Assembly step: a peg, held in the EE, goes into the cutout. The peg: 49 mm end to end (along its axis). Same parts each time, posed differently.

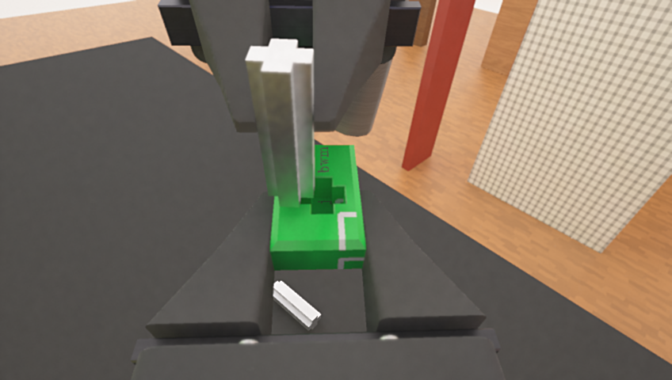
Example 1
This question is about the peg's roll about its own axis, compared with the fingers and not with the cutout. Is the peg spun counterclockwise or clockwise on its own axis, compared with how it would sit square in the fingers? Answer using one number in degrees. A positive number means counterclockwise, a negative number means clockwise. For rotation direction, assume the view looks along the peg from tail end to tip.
-4.2
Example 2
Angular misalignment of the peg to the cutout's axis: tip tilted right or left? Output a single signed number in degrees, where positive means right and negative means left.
-0.5
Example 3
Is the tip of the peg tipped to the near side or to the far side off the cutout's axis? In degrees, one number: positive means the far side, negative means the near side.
-1.6
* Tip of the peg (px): (291, 189)
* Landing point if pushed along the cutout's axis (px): (292, 194)

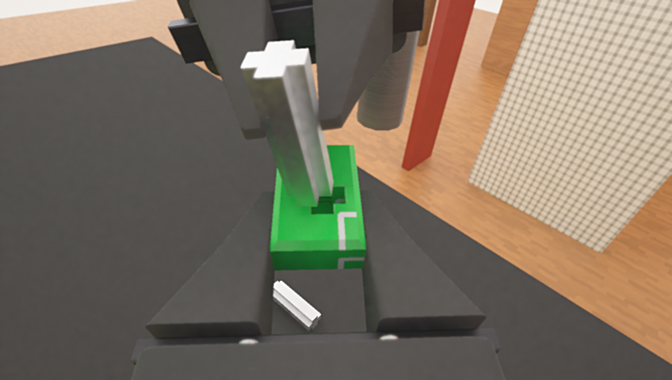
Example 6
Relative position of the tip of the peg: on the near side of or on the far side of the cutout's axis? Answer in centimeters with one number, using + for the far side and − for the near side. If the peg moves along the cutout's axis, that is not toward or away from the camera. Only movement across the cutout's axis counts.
0.02
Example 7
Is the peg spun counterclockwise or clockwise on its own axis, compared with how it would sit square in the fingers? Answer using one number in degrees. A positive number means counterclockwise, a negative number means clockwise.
-8.0
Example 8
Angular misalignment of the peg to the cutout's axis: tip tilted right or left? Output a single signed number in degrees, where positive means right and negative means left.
8.6
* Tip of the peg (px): (310, 188)
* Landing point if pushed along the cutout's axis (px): (310, 194)

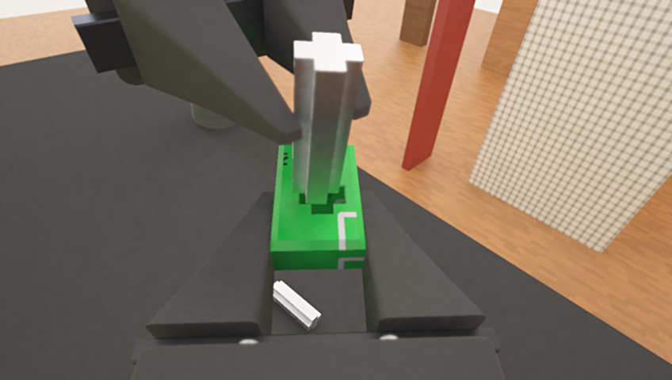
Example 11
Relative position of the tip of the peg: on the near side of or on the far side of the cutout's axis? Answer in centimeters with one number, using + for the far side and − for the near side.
-0.08
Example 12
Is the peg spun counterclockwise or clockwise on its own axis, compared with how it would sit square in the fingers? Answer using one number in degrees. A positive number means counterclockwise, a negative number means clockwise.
-27.8
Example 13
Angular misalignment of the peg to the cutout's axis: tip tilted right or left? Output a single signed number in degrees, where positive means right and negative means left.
-4.3
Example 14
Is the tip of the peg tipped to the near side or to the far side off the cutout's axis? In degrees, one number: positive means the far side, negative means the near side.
1.8
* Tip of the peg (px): (315, 185)
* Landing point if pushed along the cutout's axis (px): (315, 196)

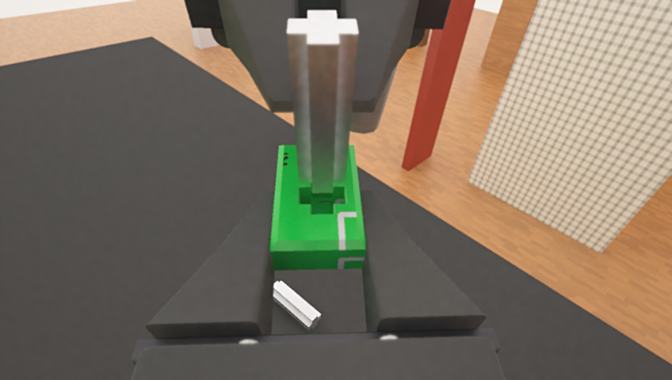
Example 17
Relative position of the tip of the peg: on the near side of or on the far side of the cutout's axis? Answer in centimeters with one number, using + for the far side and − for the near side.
0.00
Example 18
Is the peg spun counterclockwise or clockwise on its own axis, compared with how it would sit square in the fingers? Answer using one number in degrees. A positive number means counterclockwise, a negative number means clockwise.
0.0
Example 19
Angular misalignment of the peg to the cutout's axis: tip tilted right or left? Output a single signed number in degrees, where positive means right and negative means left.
0.0
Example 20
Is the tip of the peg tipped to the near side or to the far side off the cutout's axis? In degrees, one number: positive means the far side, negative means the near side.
0.0
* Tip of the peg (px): (322, 174)
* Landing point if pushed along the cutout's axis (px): (322, 194)

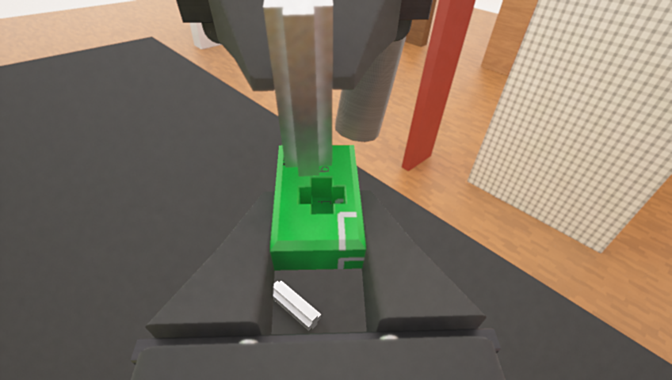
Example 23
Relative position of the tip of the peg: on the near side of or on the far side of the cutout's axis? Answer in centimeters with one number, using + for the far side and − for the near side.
0.45
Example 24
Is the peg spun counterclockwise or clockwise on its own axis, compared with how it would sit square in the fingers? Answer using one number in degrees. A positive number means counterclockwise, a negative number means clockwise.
1.5
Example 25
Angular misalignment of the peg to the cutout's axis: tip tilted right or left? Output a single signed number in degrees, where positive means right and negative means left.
1.1
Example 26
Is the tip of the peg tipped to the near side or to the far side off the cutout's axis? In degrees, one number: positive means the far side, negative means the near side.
-2.5
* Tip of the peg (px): (308, 159)
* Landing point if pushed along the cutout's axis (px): (309, 184)

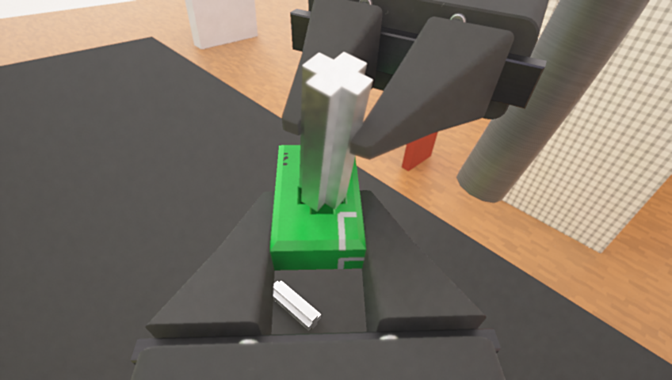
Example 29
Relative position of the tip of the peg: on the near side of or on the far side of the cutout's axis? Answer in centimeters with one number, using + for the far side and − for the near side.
-0.04
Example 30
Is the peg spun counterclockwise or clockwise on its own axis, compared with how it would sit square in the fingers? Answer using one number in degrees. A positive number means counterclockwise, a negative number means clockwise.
-6.4
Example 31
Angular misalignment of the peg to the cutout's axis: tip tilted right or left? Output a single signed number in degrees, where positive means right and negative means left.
-4.0
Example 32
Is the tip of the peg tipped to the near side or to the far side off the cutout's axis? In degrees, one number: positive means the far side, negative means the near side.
5.0
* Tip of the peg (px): (322, 191)
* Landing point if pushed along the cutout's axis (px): (322, 195)

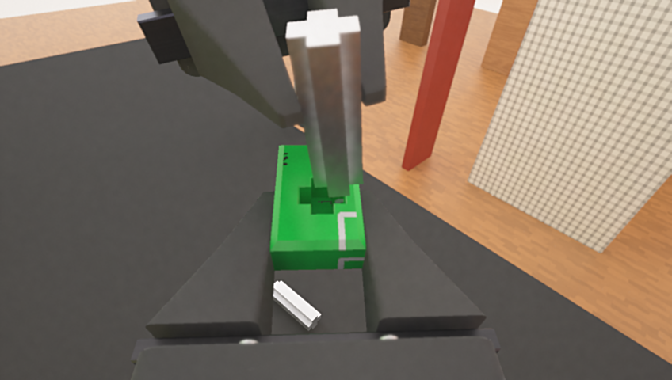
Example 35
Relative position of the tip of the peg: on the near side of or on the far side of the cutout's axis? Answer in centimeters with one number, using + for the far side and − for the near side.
-0.25
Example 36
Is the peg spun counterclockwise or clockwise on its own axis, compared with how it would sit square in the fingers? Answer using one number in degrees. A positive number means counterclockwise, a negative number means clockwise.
-15.4
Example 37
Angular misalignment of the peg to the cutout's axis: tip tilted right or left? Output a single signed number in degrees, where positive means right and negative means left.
6.2
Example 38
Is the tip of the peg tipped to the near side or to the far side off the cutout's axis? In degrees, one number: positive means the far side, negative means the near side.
0.6
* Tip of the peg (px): (338, 177)
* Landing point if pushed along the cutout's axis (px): (337, 200)

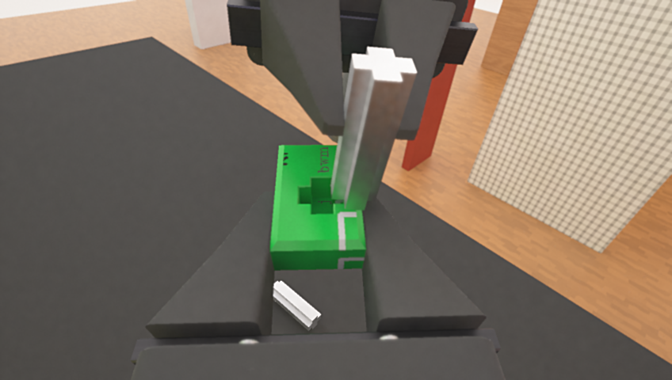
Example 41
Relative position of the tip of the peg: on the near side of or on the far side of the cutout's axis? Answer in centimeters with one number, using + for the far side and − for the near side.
0.08
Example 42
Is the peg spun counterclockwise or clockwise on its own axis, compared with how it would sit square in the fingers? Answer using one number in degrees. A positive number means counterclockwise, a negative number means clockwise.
0.0
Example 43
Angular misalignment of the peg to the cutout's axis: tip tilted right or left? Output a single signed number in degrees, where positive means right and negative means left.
-4.9
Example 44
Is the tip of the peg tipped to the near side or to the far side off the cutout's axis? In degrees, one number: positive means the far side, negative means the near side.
-2.1
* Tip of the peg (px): (352, 192)
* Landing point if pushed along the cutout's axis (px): (352, 194)
